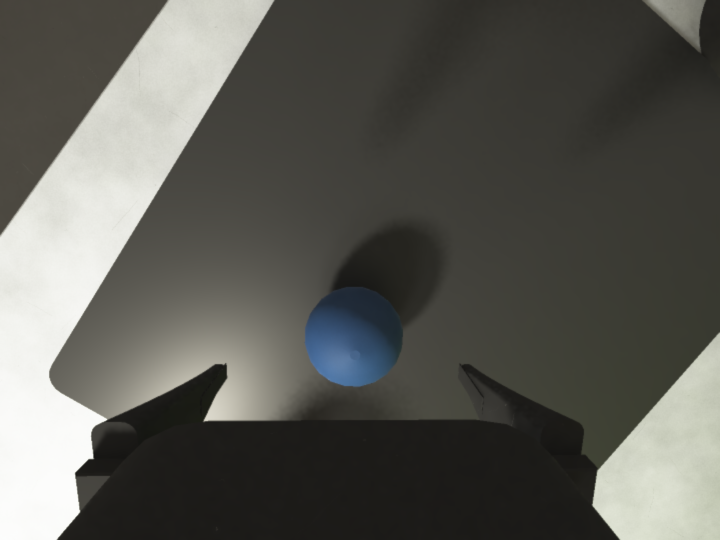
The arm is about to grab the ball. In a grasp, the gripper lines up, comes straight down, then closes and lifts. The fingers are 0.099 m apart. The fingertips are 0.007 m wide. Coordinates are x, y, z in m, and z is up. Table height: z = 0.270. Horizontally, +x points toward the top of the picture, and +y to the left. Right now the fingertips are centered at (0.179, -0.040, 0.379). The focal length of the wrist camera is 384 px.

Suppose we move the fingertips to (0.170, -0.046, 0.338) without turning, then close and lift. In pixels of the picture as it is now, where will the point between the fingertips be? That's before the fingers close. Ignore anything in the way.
(355, 353)

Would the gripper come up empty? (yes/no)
yes

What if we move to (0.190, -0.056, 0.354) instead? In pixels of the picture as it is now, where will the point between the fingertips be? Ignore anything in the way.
(376, 326)

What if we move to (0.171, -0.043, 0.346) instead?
(351, 357)

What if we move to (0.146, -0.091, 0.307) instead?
(425, 368)

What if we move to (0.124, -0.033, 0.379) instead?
(329, 485)

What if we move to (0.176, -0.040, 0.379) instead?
(344, 377)

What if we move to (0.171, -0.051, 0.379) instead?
(370, 389)

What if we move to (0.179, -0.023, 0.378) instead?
(304, 370)

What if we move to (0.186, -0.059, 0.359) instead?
(383, 338)
